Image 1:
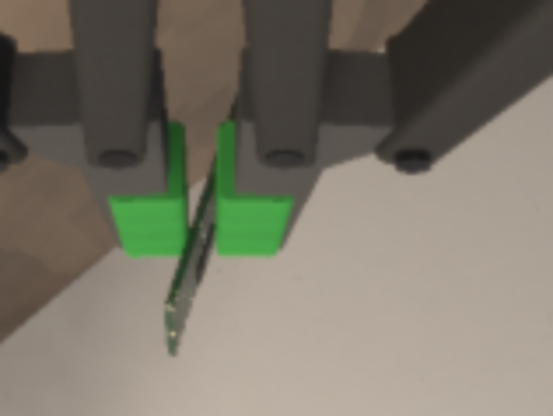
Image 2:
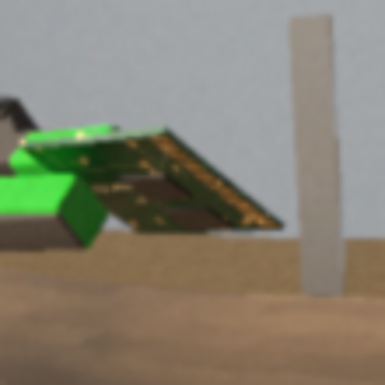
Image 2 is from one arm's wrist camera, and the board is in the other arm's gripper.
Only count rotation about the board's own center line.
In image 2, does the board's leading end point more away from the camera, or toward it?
Toward
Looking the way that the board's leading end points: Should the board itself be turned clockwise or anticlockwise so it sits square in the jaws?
Anticlockwise
